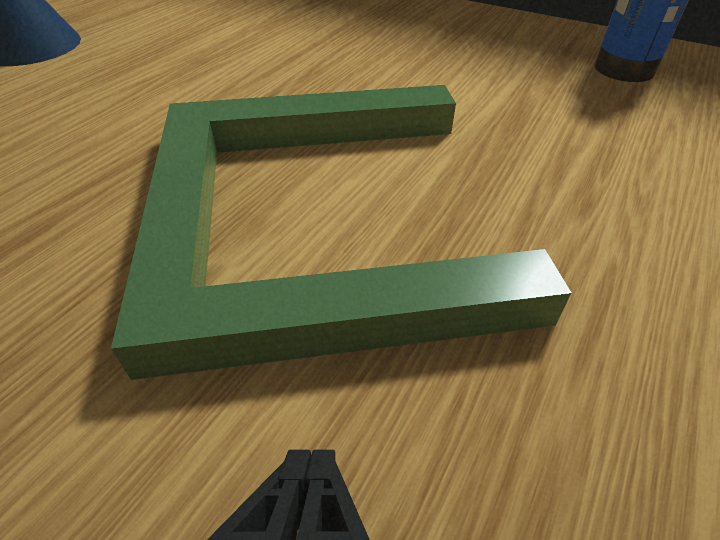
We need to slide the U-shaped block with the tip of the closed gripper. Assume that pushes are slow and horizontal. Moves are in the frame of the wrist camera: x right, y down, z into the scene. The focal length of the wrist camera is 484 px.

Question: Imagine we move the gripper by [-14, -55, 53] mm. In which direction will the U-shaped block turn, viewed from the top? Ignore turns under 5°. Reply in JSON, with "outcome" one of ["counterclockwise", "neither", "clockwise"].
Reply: {"outcome": "neither"}

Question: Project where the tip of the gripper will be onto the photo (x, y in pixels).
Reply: [289, 278]
